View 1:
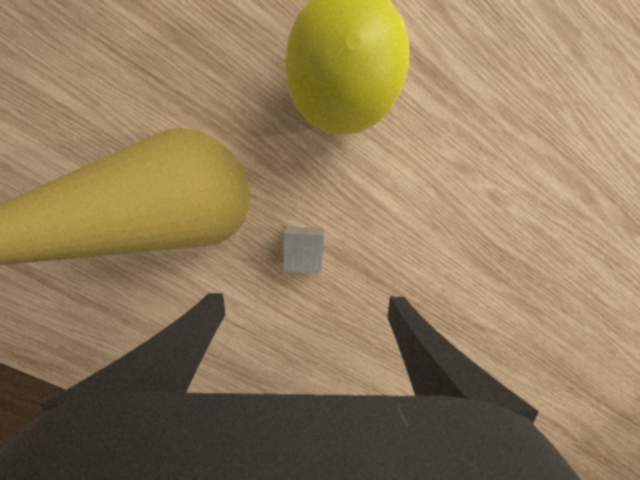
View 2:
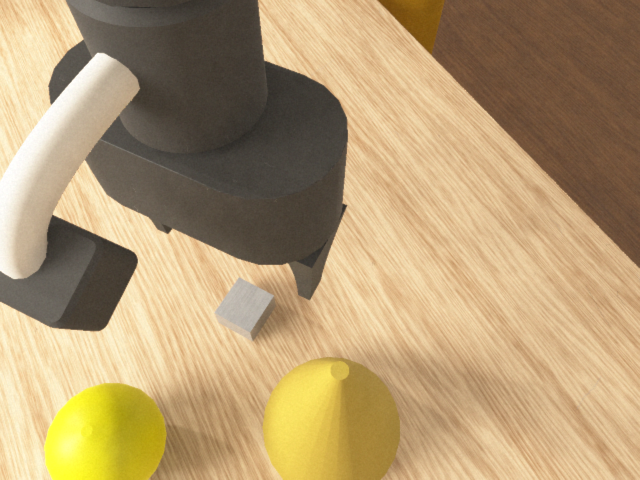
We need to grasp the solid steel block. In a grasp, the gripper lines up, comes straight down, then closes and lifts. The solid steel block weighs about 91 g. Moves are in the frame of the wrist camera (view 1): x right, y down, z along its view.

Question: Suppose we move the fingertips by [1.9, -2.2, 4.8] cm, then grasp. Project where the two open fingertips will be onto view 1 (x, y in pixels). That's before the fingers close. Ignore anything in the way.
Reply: [279, 253] and [395, 255]

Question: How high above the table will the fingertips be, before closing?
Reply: 0.7 cm

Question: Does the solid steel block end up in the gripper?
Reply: Yes

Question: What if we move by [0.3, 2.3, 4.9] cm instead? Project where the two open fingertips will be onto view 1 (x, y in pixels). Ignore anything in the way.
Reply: [256, 316] and [372, 318]

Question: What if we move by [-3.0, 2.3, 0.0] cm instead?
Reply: [164, 350] and [328, 353]

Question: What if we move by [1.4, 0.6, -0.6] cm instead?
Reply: [248, 320] and [420, 323]

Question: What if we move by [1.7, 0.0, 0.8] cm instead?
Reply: [262, 299] and [415, 302]
